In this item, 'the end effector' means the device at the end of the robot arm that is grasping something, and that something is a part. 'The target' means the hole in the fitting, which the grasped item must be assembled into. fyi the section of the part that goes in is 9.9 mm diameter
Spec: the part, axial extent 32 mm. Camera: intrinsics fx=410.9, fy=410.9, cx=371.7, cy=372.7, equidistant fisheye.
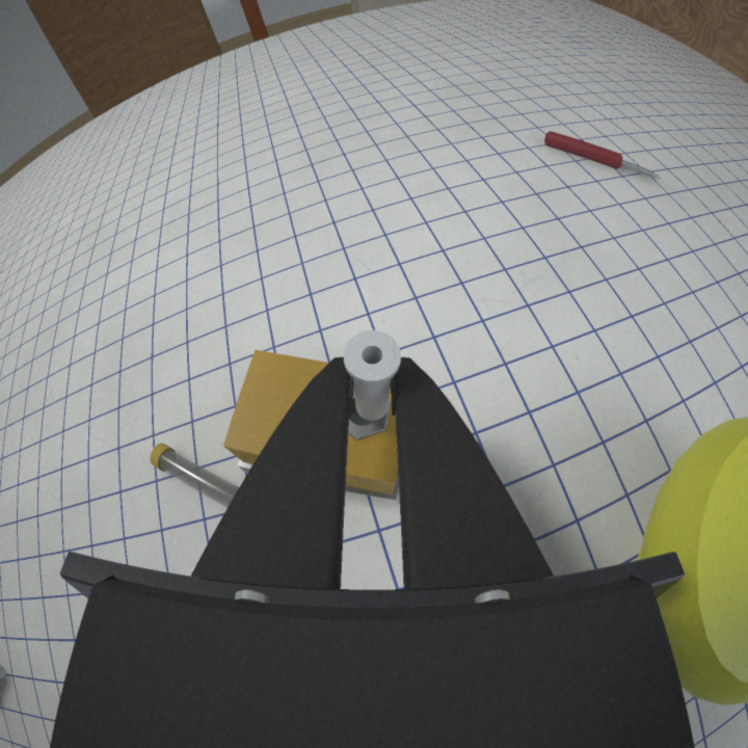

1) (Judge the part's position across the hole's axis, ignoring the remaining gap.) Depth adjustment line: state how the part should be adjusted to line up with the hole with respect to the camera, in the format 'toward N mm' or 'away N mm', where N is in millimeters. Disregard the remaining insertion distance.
away 1 mm

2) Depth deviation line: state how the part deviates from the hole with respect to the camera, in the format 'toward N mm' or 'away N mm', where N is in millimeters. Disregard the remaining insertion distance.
toward 1 mm

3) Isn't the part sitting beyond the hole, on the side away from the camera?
No

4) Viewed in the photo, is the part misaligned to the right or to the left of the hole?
Right
